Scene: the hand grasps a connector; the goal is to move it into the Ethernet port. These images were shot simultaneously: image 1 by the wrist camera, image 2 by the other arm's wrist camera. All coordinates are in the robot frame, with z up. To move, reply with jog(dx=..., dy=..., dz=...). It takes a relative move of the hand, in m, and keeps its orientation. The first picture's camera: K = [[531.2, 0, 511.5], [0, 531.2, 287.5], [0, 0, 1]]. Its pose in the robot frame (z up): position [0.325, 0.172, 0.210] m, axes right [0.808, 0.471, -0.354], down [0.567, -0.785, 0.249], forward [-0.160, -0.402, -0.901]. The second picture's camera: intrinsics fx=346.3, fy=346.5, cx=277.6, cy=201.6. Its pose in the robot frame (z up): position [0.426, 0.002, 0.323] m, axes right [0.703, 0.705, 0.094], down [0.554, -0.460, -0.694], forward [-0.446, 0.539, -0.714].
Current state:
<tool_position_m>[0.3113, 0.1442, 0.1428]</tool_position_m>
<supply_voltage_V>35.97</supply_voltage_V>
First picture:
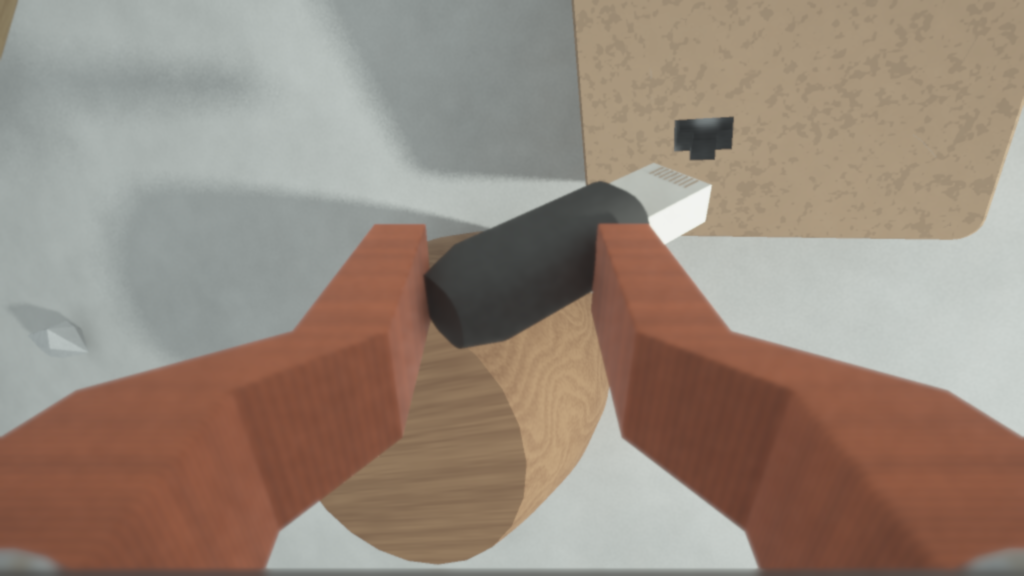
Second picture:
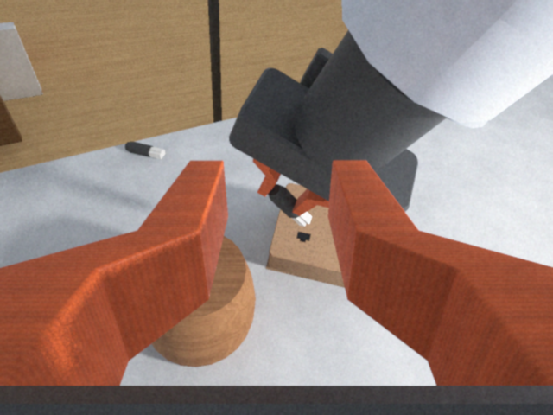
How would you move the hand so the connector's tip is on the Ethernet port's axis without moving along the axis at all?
jog(dx=0.0021, dy=0.0012, dz=0.0000)

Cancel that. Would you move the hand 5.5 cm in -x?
jog(dx=-0.0550, dy=0.0000, dz=0.0000)

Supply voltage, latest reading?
35.97 V
